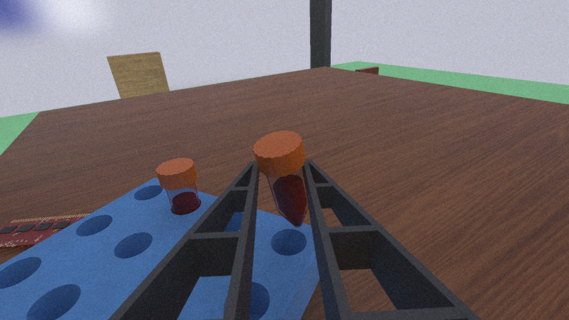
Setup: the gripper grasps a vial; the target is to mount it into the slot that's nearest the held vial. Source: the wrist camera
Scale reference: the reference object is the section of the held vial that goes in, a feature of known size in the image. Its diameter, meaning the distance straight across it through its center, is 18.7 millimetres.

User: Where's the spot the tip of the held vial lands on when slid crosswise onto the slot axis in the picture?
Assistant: (288, 235)
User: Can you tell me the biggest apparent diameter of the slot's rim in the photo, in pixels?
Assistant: 36
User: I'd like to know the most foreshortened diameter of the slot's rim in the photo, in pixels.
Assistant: 26
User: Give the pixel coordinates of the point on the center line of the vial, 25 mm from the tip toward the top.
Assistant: (290, 193)
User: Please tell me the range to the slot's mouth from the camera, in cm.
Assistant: 15.7 cm
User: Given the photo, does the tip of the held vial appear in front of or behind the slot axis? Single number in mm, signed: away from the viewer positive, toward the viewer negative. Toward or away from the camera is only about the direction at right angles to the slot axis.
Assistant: +8.2
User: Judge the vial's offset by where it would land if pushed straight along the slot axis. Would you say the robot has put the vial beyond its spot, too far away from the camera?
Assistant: Yes
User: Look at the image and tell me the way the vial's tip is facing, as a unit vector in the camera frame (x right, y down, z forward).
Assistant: [0.20, 0.80, 0.56]
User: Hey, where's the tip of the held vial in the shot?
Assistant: (298, 224)
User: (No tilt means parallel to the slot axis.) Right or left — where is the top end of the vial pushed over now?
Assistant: It is pushed over to the left.
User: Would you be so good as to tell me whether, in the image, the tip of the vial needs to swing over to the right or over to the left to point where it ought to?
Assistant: It needs to swing 8.6° over to the left.
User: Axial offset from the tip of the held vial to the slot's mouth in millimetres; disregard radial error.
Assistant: 4.7 mm
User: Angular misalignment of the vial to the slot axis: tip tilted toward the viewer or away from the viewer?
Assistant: away
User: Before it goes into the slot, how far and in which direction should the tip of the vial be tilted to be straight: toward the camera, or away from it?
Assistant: 7.1° toward the camera
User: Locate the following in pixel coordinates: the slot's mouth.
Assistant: (288, 241)
